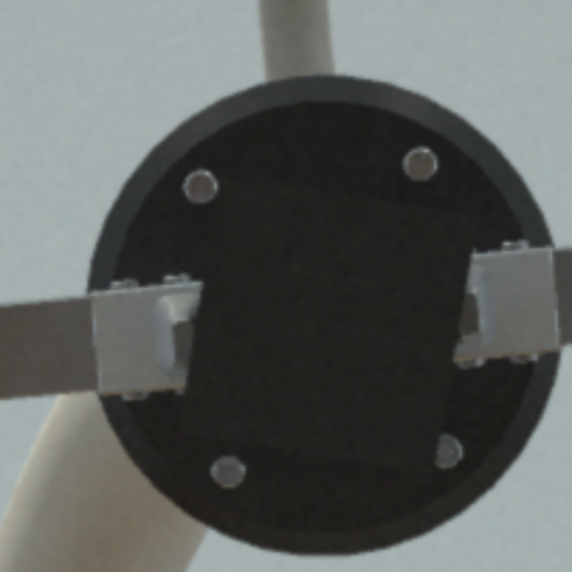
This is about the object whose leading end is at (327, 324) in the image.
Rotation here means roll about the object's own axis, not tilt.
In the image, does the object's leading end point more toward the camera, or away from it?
toward
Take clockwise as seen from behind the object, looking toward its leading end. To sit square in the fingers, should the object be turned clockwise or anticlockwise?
clockwise
